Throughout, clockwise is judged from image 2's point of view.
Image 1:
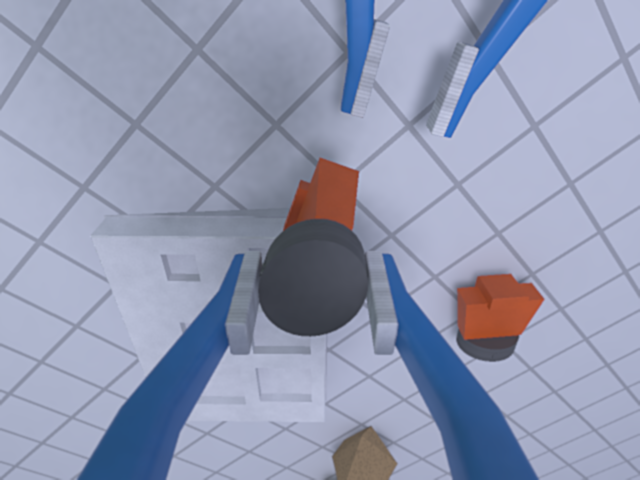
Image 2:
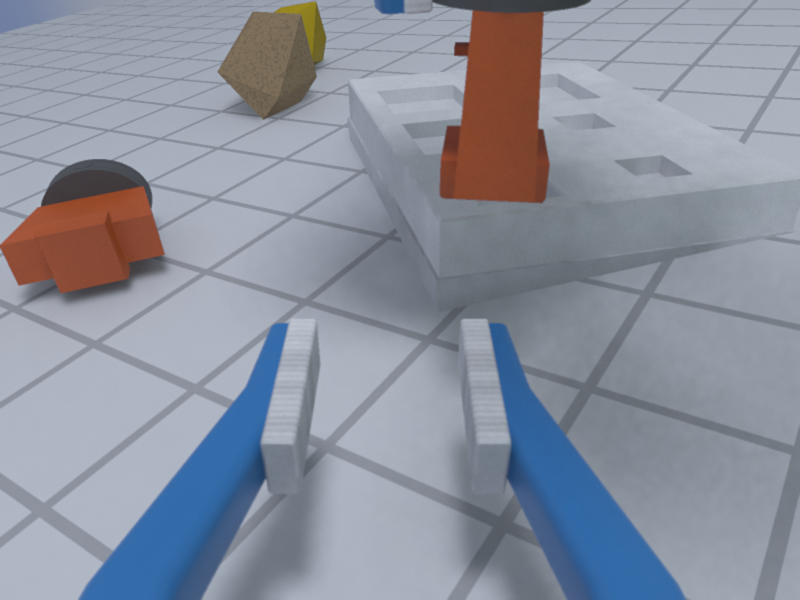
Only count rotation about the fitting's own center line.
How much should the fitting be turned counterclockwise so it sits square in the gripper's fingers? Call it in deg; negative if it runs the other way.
20
